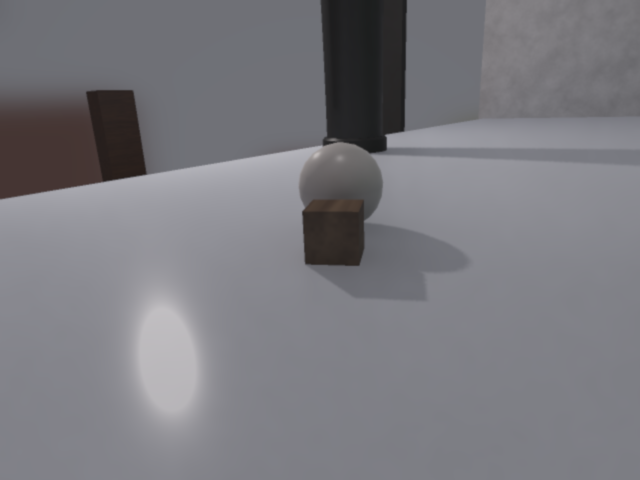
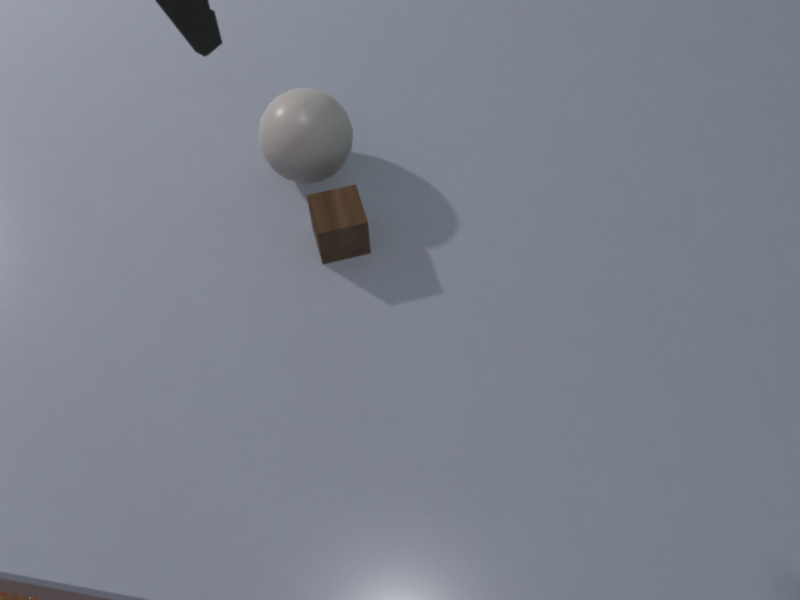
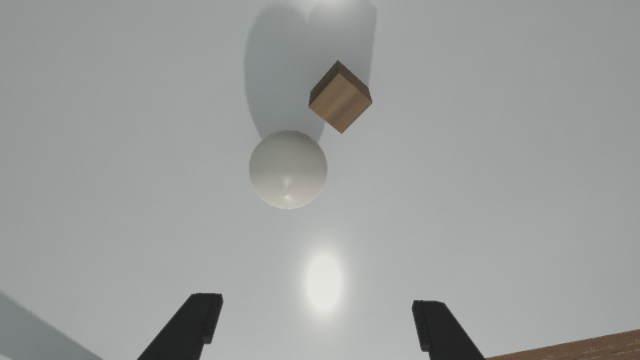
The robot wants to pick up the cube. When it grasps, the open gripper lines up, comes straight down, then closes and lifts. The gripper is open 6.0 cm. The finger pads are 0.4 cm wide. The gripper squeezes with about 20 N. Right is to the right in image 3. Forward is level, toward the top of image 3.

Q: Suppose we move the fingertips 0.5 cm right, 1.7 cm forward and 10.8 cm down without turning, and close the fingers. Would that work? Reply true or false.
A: false

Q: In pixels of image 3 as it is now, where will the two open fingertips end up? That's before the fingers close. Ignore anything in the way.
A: (278, 112) and (386, 116)

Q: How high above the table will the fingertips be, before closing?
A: 1.3 cm
